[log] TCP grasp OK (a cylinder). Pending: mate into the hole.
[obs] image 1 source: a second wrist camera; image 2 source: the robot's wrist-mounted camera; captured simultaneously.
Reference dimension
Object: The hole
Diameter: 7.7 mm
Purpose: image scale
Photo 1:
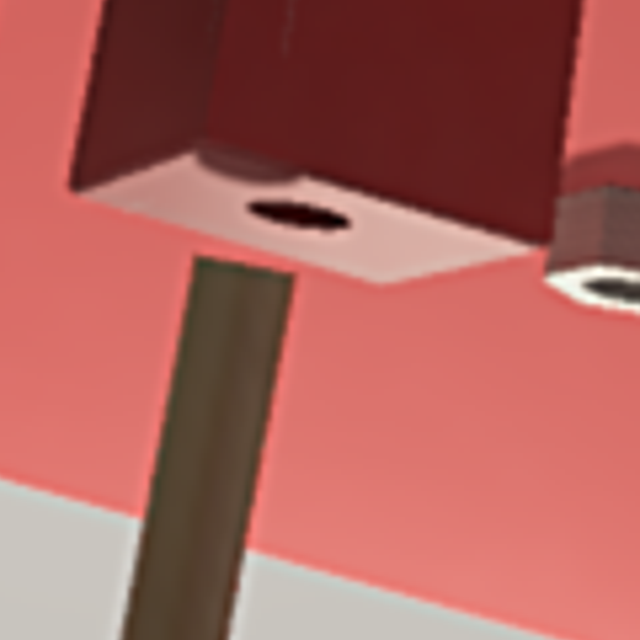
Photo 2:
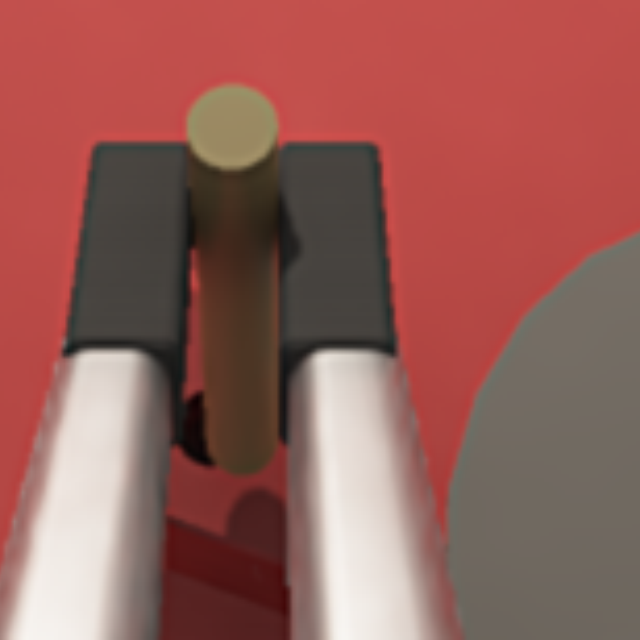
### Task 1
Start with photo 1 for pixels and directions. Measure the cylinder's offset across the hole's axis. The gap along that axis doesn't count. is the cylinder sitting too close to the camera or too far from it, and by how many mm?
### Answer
too close to the camera, 2.4 mm
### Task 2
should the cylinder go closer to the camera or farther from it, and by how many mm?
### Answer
farther from the camera, 2.4 mm
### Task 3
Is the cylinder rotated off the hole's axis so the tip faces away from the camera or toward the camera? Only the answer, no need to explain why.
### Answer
Toward
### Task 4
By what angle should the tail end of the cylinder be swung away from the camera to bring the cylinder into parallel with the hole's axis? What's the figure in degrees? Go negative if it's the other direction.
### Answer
-11
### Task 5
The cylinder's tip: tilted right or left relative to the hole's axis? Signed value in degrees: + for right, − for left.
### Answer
1
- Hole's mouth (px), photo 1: (299, 215)
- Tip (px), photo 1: (245, 264)
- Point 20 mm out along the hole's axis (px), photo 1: (252, 495)
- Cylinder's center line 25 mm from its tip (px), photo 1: (177, 624)
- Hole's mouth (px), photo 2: (211, 427)
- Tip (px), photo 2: (242, 438)
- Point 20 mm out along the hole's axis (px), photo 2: (206, 384)
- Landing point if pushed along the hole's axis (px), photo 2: (243, 447)
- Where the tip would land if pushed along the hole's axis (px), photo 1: (256, 199)
